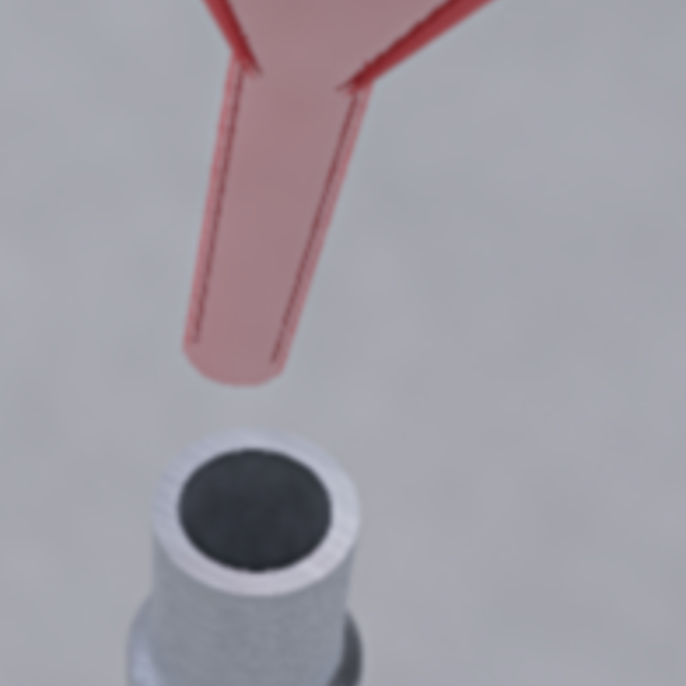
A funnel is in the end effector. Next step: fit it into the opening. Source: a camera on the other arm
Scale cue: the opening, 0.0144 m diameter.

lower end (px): [234, 351]
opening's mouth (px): [255, 509]
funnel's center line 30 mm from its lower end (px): [308, 42]
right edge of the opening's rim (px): [333, 514]
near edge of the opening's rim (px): [251, 573]
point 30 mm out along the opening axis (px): [270, 290]
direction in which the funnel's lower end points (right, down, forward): [-0.09, 0.67, 0.73]
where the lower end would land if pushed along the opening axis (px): [224, 535]
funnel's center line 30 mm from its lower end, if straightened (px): [249, 73]

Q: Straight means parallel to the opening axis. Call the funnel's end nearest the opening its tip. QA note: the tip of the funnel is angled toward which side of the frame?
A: Left

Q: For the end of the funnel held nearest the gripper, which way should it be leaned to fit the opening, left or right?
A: left

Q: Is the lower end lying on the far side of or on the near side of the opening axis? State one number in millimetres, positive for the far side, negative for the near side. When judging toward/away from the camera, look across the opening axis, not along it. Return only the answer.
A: -3

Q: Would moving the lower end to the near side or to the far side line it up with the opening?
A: far side

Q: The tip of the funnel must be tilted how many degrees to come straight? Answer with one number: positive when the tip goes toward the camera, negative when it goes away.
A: -8°

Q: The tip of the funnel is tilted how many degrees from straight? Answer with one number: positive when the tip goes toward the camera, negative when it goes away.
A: +8°

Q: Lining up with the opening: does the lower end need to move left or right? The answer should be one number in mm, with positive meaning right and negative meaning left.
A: 3

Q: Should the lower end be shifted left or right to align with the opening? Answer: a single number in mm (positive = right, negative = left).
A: 3
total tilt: 11°
